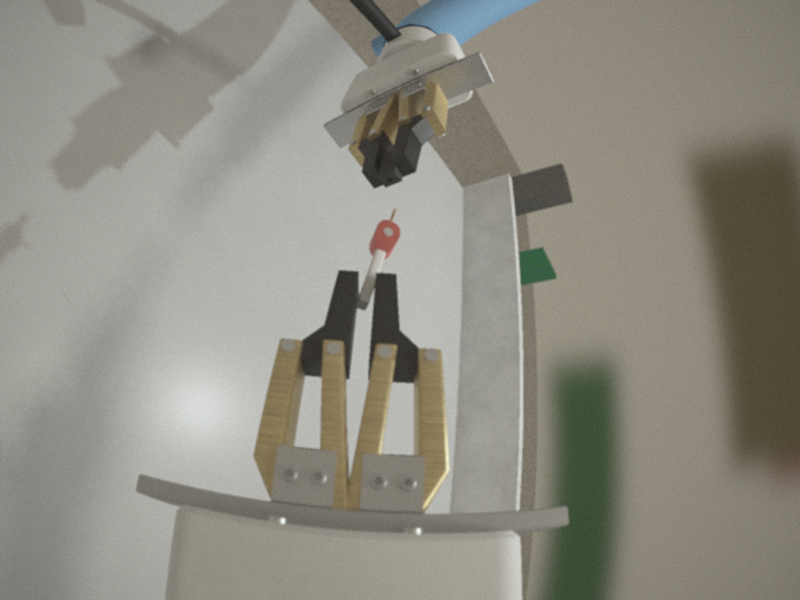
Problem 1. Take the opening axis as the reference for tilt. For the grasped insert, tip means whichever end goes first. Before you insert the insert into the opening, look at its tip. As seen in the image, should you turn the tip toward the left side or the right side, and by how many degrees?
The left side, 7 degrees

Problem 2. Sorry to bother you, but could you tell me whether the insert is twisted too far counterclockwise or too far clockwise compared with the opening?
Counterclockwise

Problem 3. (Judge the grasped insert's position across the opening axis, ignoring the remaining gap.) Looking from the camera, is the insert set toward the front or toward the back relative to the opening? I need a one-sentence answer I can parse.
It is set toward the front.

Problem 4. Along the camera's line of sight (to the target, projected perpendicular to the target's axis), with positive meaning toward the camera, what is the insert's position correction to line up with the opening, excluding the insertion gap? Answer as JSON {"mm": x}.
{"mm": -4.2}

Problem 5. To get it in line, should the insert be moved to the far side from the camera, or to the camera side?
To the far side from the camera, 4.2 mm.

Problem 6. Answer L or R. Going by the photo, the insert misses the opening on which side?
R

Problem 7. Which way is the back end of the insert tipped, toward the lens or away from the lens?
Away from the lens

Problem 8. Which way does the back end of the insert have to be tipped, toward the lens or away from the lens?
Toward the lens

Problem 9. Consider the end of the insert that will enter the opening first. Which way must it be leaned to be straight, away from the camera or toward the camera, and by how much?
Away from the camera, 3°
